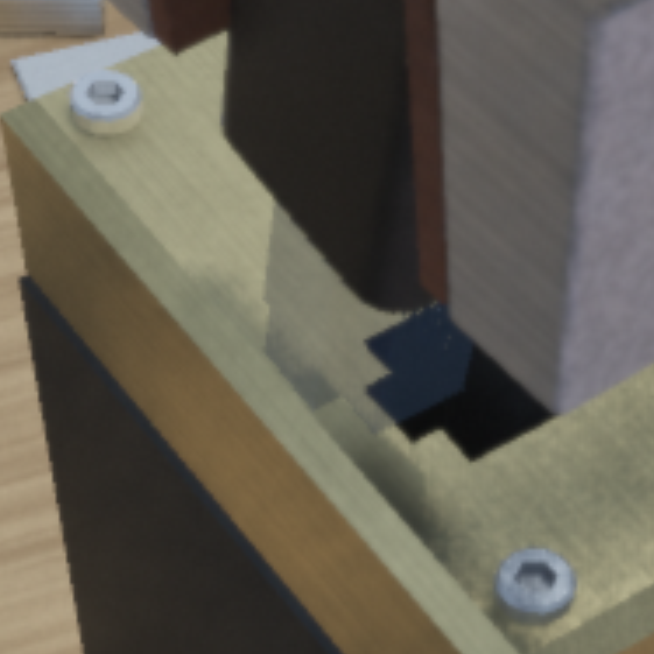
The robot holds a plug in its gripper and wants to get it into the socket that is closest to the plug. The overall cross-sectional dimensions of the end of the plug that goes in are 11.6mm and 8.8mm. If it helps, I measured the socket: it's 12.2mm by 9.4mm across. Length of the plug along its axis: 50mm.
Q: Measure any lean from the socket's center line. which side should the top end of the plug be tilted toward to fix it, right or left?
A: left

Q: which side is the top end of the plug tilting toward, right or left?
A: right

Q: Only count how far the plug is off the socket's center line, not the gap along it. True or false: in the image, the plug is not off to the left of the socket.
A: False

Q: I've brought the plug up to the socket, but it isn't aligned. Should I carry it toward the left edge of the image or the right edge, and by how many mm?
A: The right edge, 6.2 mm

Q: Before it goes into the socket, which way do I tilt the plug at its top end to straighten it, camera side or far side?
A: Far side

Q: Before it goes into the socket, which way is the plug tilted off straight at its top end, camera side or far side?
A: Camera side

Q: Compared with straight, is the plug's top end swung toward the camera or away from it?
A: The top end is swung toward the camera.

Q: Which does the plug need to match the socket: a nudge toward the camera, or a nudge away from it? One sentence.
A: It needs a nudge away from the camera.
